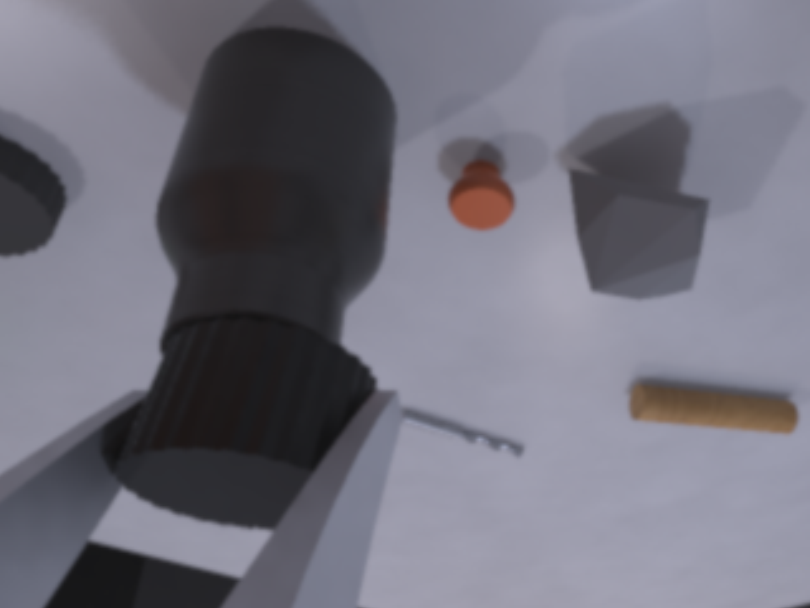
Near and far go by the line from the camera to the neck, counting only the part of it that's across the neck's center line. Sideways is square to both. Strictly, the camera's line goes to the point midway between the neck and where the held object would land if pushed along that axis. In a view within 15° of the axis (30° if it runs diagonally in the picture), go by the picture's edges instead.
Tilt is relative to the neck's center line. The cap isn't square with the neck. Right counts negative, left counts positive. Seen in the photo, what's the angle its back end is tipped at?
6°
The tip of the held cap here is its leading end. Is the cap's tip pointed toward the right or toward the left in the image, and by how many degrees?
Toward the right, 6°
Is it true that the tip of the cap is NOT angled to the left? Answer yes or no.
yes
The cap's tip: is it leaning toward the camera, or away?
toward
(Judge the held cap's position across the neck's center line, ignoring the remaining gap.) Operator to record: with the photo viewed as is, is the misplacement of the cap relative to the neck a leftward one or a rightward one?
Rightward
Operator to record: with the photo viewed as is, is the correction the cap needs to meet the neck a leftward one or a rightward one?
Leftward
